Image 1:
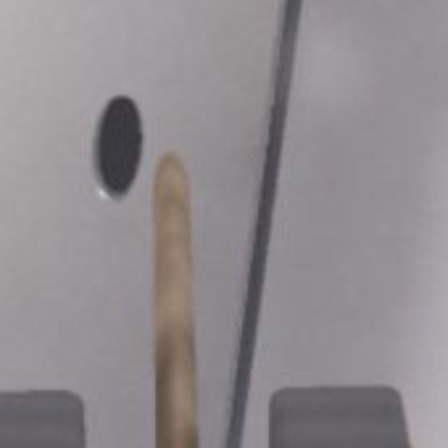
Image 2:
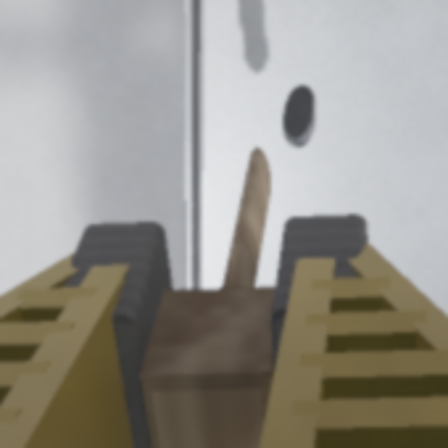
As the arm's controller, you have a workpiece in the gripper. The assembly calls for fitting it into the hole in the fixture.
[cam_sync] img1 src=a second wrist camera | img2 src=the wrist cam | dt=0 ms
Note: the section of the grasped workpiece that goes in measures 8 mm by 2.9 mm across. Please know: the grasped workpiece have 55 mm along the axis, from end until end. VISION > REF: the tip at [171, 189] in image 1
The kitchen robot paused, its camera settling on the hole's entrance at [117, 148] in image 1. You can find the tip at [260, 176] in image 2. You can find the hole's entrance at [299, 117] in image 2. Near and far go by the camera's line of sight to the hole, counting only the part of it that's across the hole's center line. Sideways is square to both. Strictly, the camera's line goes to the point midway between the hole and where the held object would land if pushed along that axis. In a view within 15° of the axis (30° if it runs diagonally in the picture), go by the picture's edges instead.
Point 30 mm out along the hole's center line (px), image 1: [36, 270]
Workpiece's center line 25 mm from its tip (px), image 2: [242, 272]
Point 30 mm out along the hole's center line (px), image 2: [337, 285]
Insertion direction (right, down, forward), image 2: [-0.14, -0.80, 0.58]
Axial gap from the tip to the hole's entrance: 10.2 mm
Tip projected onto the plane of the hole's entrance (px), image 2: [250, 123]
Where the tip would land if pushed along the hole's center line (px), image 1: [190, 152]
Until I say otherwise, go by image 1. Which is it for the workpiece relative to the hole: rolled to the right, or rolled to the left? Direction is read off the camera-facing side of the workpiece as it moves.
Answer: Left
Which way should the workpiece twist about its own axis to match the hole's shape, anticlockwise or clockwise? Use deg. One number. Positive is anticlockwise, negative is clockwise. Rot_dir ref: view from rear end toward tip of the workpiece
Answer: -7
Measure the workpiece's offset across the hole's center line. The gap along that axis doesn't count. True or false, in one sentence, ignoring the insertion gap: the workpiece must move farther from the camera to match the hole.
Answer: True, it must move farther from the camera.
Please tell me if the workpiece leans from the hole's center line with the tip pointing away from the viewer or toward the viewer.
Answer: Toward
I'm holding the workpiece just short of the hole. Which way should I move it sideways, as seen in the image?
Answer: Left.
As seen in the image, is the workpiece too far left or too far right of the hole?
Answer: Too far right
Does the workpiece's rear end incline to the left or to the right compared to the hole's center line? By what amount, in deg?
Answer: 17° right
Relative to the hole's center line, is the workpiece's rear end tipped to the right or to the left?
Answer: Right
